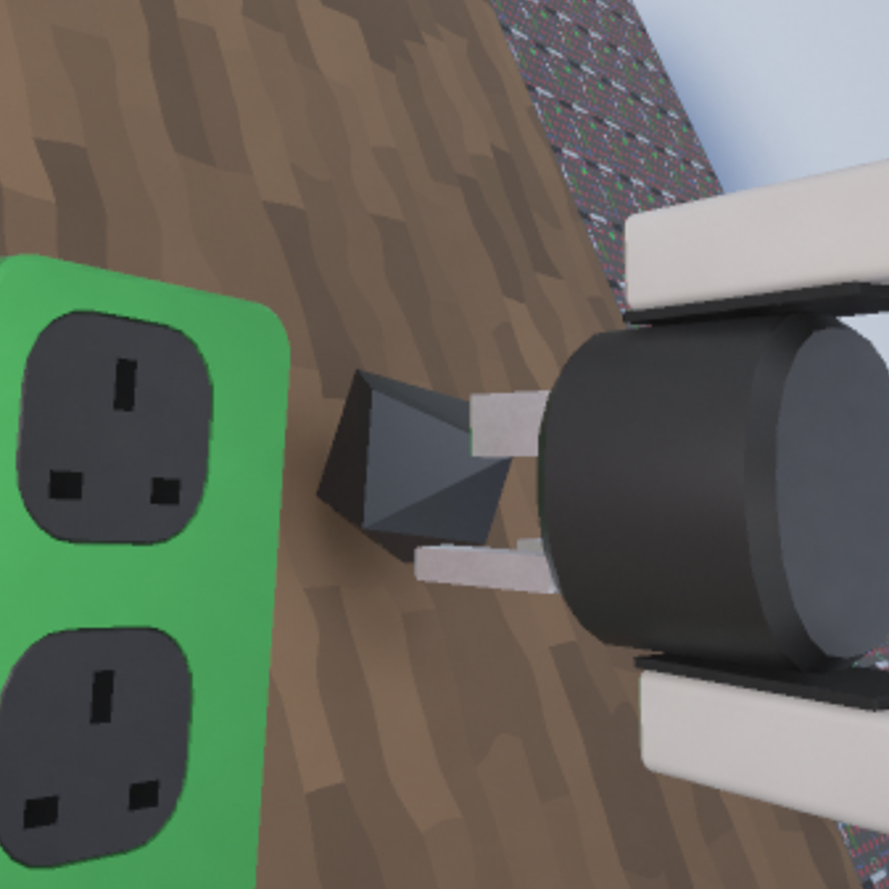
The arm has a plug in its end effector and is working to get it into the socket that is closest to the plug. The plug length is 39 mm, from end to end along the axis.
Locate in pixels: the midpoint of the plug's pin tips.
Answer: [478, 484]
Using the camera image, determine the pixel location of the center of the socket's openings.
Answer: [121, 430]
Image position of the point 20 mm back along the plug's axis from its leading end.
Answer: [642, 487]
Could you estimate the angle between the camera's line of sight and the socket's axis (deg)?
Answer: 43
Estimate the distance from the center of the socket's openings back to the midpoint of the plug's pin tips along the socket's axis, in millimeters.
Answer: 53.8
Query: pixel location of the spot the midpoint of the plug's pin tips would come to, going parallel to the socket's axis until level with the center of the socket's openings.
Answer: [176, 461]
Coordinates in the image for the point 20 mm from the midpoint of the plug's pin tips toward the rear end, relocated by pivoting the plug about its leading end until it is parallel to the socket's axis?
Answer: [645, 496]
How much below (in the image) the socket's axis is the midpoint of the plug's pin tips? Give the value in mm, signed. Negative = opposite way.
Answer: 4.7
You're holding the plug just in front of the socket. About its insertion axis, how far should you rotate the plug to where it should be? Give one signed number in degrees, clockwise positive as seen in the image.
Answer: +3°
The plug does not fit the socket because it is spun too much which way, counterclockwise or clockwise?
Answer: counterclockwise
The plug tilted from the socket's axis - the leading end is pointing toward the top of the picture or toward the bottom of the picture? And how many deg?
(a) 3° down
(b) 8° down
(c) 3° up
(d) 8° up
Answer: a
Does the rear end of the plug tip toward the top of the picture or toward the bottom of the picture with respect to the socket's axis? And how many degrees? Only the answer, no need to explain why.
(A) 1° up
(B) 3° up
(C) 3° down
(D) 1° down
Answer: B
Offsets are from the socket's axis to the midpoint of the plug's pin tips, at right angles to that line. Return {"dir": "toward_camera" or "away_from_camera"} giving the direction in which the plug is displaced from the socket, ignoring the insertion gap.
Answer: {"dir": "away_from_camera"}
